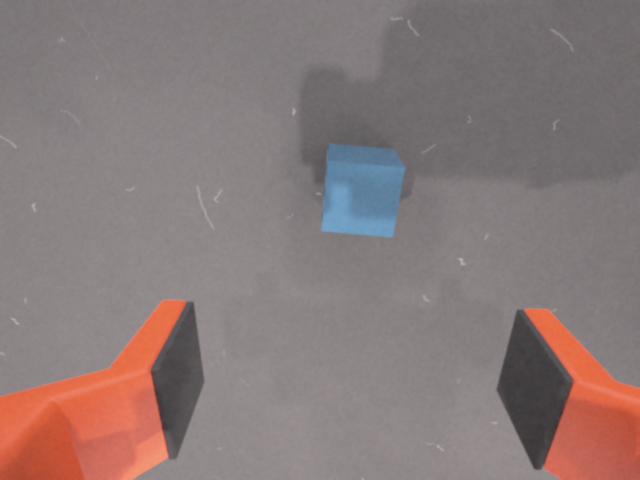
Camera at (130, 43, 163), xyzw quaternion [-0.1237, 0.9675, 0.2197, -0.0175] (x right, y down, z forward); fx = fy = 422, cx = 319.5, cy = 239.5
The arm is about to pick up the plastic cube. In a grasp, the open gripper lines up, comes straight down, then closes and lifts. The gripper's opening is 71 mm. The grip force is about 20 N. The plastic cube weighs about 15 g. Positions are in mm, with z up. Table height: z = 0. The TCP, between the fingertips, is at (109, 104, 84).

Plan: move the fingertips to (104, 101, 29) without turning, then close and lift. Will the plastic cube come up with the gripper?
No

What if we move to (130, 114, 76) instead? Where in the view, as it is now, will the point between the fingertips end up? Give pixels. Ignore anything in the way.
(258, 337)

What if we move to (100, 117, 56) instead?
(363, 324)

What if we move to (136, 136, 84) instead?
(216, 420)

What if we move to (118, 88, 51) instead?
(330, 222)

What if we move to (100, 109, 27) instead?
(362, 258)
